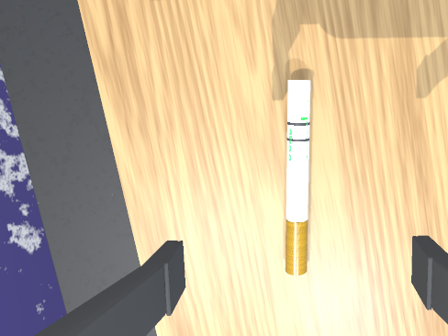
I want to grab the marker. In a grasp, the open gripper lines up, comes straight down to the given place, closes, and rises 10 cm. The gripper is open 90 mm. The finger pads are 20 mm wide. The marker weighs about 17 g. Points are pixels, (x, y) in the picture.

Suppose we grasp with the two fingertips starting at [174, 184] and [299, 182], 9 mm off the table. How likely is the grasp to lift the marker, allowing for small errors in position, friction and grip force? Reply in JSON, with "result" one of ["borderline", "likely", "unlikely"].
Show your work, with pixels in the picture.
Way in: a finger hits the marker at [300, 172].
Answer: {"result": "unlikely"}
